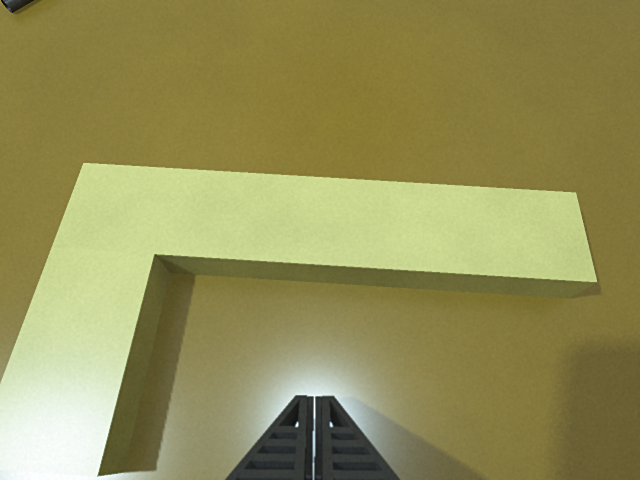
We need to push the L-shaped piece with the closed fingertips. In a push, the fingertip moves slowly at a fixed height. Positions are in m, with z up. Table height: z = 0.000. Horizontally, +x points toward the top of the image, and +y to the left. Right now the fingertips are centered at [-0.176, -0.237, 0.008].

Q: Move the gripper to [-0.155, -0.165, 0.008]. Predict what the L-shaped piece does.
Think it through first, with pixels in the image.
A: The push goes from [314, 403] to [50, 321].
In the image, it goes mostly left.
The center of mass is at [267, 259].
The push's line passes below the center of mass.
Pushing left, below the center of mass, turns it clockwise.
Answer: It slides, and turns clockwise by about 20° (seen from above).

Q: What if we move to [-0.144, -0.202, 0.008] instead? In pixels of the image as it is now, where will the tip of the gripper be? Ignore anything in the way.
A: [190, 285]

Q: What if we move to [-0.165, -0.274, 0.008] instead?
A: [454, 359]

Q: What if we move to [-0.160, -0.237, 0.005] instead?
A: [314, 343]

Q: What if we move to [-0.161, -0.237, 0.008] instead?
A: [314, 346]

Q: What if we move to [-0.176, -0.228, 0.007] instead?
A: [278, 403]
